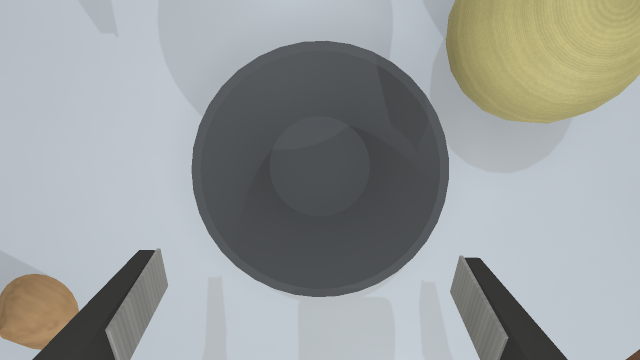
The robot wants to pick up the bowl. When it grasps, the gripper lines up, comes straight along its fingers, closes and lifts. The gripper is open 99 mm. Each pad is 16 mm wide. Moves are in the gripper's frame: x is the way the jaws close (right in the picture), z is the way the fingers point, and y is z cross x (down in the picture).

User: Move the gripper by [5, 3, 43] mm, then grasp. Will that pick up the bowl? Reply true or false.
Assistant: true
